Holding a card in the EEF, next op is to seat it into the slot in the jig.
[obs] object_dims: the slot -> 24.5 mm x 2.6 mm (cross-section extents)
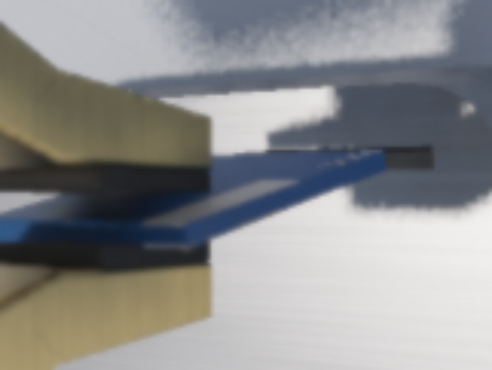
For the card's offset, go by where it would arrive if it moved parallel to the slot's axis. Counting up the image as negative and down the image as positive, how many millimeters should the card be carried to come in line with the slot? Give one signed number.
+1.4 mm
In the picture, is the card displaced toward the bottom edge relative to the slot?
No
